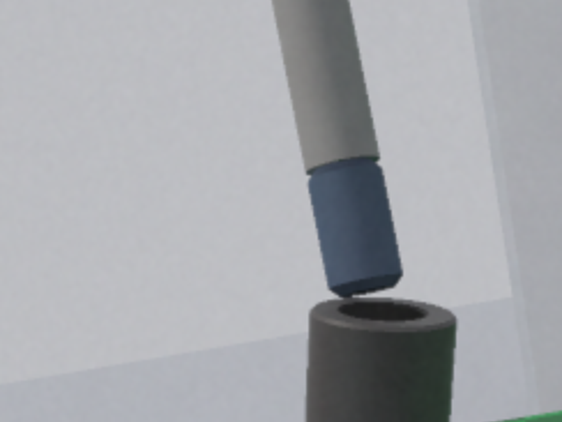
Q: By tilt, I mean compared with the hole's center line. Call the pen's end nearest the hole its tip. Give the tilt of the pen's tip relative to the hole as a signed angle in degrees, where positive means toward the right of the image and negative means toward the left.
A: +14°
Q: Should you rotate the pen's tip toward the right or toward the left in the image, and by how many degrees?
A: Toward the left, 14°
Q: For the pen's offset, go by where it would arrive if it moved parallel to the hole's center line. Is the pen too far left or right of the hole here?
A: left
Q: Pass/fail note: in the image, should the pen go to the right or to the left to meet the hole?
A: To the right
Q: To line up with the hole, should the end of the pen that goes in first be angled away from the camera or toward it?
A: away
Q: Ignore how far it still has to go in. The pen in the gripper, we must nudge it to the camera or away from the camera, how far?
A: To the camera, 3.5 mm.
